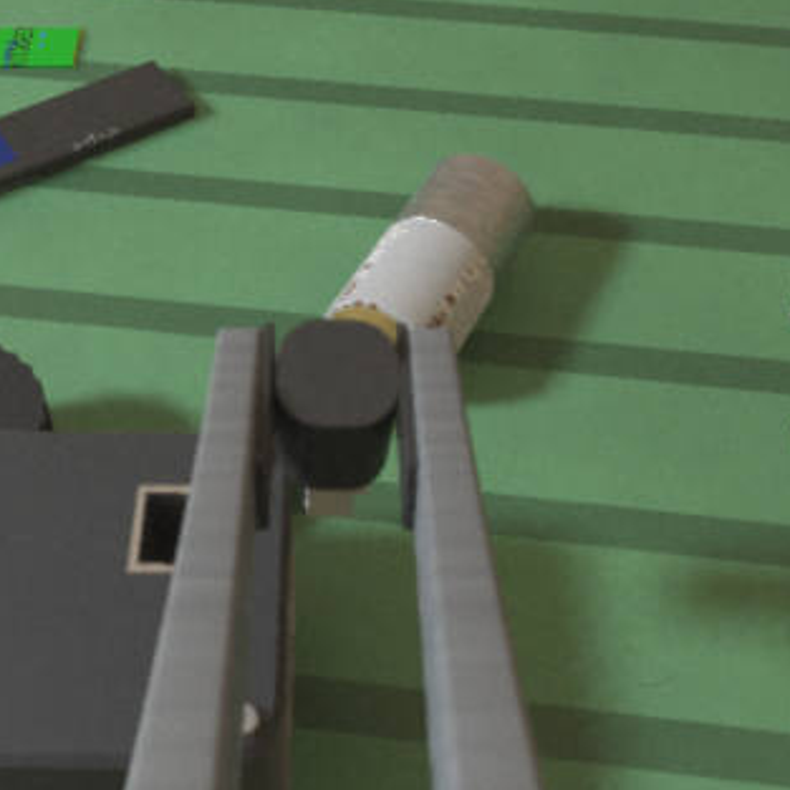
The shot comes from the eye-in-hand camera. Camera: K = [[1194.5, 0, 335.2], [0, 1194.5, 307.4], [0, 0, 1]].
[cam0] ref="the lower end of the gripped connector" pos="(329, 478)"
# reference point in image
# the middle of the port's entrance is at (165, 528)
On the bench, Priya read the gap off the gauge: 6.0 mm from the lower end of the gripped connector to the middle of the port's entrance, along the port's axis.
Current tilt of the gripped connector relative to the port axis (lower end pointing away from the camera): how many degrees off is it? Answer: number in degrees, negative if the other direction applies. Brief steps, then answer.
Lower end at (329, 478)
30 mm back along its center line: (335, 398)
If it were straight, that would be at (331, 344)
The difference has a component of 48.9 px nearer to the camera
At about 6.31 px/mm, that's 48.9 / 6.31 = 7.7 mm
Its top leans asin(7.7 / 30) = 15° that way, so its lower end points further from the camera
=> +15

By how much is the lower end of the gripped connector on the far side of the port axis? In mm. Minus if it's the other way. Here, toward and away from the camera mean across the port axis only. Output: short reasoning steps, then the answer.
Lower end at (329, 478), port at (165, 528)
Gap along the axis ≈ 6.0 mm
Pushed straight in, it lands at (328, 501)
Its miss has a component of 11.8 px further from the camera
Scale that way ≈ 5.84 px/mm
Offset = 11.8 / 5.84 = 2.0 mm
=> +2.0

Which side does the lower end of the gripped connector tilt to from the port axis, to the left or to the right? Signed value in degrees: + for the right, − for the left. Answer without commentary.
+1
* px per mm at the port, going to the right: 6.9
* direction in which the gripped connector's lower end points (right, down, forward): [-0.03, 0.45, 0.89]
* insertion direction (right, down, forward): [-0.01, 0.67, 0.74]
